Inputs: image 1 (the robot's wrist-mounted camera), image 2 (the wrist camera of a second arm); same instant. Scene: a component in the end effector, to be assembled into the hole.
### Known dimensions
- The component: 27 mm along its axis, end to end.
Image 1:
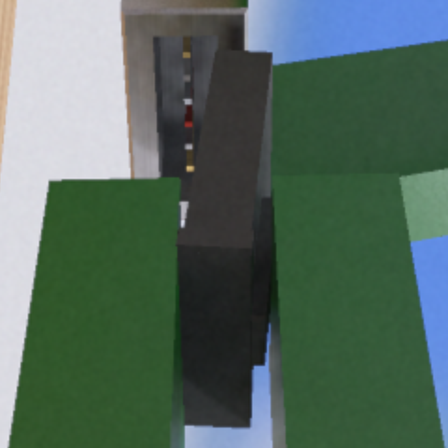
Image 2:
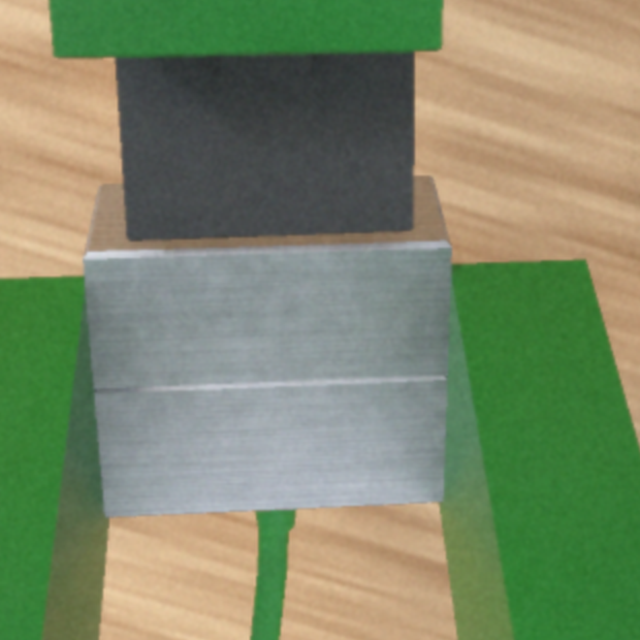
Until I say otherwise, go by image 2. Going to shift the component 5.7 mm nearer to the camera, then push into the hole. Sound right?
Not yet. That move goes the wrong way. Swing the component's tail end 6° nearer to the camera, pivoting on its leading end. Shift the component 5.7 mm further from the camera. Then slide it straight in.
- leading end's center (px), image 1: (244, 132)
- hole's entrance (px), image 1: (187, 122)
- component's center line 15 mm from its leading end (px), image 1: (229, 237)
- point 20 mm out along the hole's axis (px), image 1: (183, 265)
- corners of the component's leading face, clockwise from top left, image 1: (216, 47), (273, 50), (270, 209), (218, 206)
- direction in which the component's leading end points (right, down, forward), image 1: [0.02, -0.58, 0.82]
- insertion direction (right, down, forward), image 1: [-0.08, -0.58, 0.81]
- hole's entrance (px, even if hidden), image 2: (268, 211)
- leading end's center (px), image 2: (271, 224)
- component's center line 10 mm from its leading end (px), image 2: (267, 96)
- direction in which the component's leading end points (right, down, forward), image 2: [0.00, 0.95, 0.32]
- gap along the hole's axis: 1.9 mm
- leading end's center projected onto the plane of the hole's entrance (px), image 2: (271, 246)
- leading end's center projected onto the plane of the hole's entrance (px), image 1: (244, 120)
